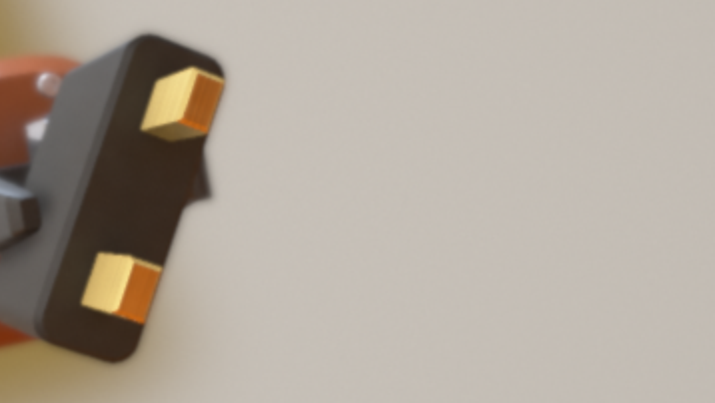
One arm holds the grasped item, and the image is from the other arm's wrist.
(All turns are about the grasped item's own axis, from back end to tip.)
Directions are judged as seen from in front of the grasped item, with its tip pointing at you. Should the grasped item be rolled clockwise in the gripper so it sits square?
no

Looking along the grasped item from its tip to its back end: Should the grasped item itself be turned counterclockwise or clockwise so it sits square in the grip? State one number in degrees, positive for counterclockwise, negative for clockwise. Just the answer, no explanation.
29.7

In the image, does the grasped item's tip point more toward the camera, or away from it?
toward
